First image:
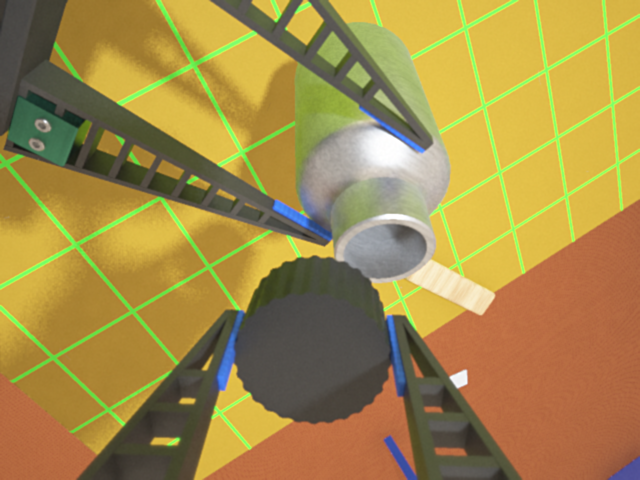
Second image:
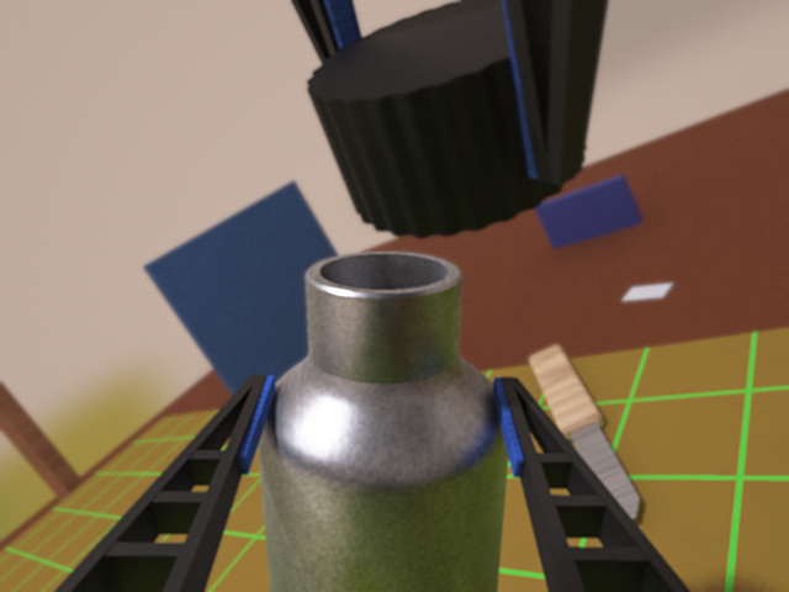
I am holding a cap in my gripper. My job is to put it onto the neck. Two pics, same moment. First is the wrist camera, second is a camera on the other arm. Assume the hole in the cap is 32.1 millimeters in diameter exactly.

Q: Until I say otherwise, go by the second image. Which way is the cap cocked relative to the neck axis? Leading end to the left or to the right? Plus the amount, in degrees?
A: 17° right
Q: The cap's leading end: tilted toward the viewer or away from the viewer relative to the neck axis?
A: Away
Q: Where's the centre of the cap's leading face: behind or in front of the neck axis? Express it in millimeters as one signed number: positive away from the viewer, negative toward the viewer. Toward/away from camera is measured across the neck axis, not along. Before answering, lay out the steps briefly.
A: The second image: leading end at (464, 169), neck at (384, 269)
The first image: leading end at (316, 316), neck at (385, 253)
Let g be the gap along the axis, d the offset away from the second image's camera, and s the offset to the right in the second image
s ≈ 13.5 mm
In the second image it looks 15.6 mm out along the axis: 0.96 g + 0.28 d - 0.02 s = 15.6
In the first image it looks -20.9 mm across the axis (right is positive): 0.64 d - 0.77 s = -20.9
Solving: g = 21.3 mm, d = -16.4 mm
Answer: -16.4
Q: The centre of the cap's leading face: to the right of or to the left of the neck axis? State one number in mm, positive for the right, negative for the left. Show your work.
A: Leading end at (464, 169), neck at (384, 269)
Gap along the axis ≈ 21.2 mm
Pushed straight on, it lands at (458, 298)
Its miss has a component of 74.4 px to the right
Scale that way ≈ 5.52 px/mm
Offset = 74.4 / 5.52 = 13.5 mm
Answer: +13.5
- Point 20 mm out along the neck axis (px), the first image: (395, 309)
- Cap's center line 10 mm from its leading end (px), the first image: (314, 338)
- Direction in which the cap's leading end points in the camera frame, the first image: [0.05, -0.37, 0.93]
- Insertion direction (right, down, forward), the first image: [-0.04, -0.74, 0.68]
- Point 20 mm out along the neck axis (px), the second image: (384, 165)
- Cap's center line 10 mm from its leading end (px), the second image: (448, 107)
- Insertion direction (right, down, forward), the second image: [-0.01, 0.95, 0.32]
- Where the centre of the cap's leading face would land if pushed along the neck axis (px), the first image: (314, 256)
